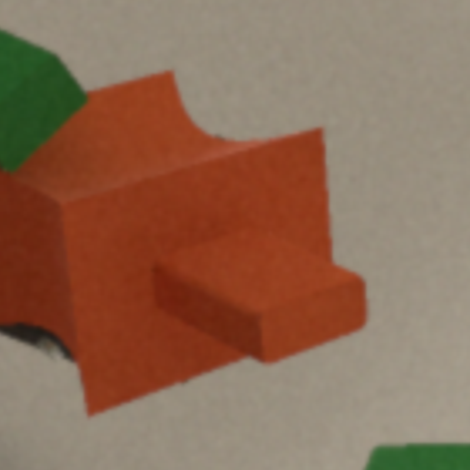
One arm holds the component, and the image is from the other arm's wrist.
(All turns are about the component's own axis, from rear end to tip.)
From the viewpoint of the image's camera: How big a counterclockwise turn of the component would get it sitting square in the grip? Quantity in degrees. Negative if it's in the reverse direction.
30

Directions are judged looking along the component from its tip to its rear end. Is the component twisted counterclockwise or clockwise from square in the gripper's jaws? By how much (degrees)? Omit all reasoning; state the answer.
Clockwise, 30°

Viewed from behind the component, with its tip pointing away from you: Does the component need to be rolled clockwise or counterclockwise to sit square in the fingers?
Clockwise
